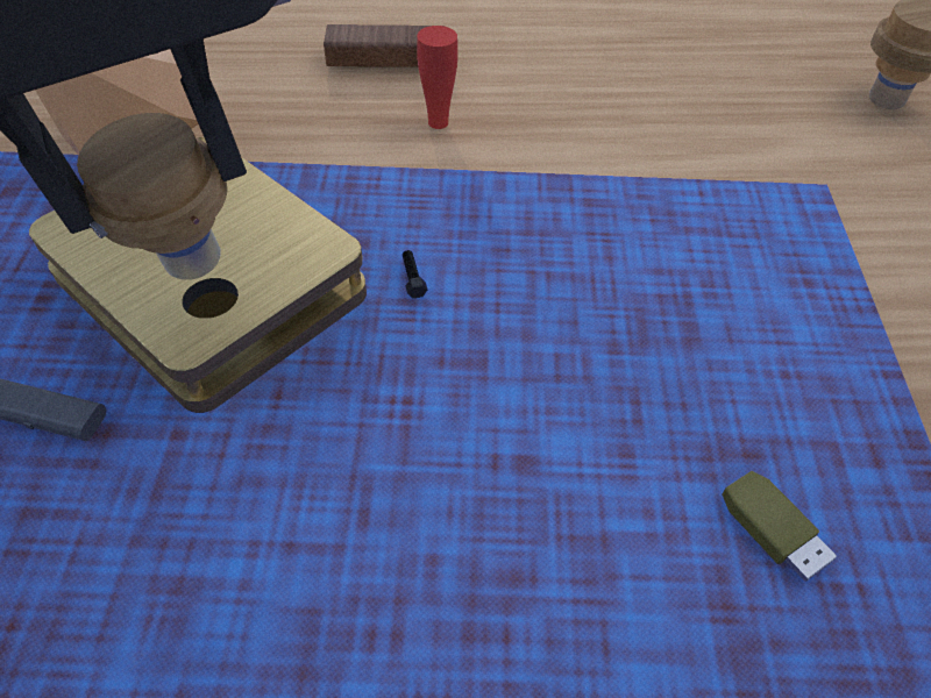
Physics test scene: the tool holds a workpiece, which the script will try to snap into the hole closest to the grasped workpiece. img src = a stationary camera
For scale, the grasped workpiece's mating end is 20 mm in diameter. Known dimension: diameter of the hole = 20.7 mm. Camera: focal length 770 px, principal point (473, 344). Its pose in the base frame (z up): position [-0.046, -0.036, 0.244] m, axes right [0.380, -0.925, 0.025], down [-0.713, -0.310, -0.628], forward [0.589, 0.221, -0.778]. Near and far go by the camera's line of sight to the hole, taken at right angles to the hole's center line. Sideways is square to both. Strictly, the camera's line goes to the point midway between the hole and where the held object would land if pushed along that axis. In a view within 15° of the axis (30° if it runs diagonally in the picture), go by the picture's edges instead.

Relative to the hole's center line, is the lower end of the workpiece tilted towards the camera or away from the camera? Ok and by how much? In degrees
Away, 3 deg
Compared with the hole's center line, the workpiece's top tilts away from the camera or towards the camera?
Towards
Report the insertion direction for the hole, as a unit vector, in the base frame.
[0.00, 0.00, -1.00]
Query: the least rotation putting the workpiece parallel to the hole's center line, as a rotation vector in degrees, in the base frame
[1, 6, 0]
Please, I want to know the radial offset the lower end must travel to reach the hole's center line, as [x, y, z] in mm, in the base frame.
[1.9, 0.6, 0.0]
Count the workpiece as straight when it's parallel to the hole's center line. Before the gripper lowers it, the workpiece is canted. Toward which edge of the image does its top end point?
Left
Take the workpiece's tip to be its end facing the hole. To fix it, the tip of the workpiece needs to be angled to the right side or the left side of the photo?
It needs to be angled to the left side.
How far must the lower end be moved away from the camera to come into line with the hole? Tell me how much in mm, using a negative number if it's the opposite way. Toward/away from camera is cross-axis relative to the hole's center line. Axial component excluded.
2
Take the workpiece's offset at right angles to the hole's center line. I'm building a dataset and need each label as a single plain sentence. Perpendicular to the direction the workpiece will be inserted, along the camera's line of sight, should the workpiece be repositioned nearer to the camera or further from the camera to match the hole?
It should be repositioned further from the camera.
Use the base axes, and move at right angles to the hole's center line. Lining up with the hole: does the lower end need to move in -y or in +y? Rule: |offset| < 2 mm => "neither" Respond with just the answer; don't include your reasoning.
neither
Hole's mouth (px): (210, 297)
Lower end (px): (193, 258)
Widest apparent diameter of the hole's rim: 57 px
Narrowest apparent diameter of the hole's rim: 39 px
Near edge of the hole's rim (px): (217, 316)
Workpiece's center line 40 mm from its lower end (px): (149, 175)
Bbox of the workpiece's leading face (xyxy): [166, 238, 220, 279]
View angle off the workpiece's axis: 45 deg
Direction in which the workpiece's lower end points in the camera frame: [0.04, 0.56, 0.83]
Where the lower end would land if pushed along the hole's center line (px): (208, 301)
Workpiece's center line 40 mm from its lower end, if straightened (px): (160, 167)
